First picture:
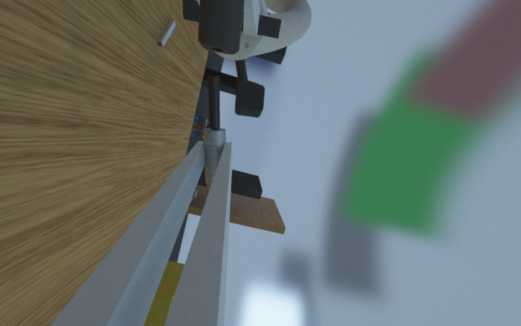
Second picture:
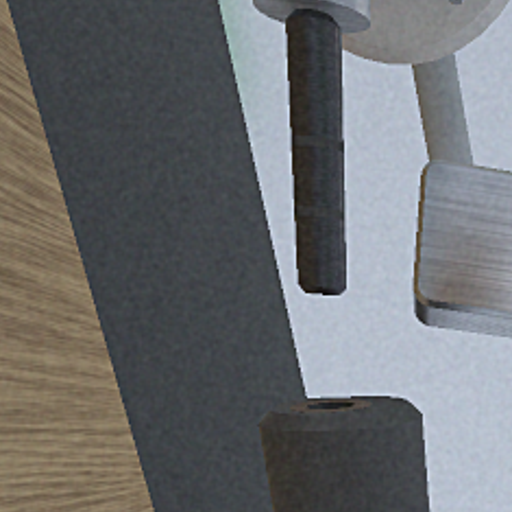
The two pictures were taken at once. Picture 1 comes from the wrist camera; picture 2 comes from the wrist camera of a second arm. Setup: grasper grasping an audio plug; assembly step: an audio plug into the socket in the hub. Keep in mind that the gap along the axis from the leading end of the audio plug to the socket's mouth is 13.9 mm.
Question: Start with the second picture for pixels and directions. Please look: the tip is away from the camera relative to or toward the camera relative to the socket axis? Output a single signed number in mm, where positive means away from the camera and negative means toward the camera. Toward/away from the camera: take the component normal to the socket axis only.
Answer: 4.0
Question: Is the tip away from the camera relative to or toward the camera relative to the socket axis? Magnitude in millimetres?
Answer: away, 4.0 mm
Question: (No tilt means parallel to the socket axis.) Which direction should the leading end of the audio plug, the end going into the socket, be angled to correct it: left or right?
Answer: right
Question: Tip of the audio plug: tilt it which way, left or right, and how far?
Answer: 6° to the right
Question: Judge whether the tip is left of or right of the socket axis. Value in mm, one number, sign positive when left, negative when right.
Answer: -0.8
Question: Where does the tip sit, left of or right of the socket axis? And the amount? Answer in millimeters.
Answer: right, 0.8 mm
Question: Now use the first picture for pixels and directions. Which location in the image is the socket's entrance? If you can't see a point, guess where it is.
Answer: (217, 49)
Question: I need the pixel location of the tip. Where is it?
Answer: (213, 75)
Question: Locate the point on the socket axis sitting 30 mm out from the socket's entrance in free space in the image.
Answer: (212, 105)
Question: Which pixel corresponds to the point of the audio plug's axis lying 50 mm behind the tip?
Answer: (215, 160)
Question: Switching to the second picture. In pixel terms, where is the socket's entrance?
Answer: (331, 405)
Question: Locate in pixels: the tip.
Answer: (322, 294)
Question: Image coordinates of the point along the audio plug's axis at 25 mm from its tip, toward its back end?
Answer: (315, 67)
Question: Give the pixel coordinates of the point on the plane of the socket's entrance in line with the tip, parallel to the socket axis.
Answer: (336, 401)
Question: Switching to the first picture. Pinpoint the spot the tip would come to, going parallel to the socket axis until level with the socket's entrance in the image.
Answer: (215, 47)
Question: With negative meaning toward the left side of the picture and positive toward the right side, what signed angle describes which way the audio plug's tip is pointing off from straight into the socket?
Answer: -6°
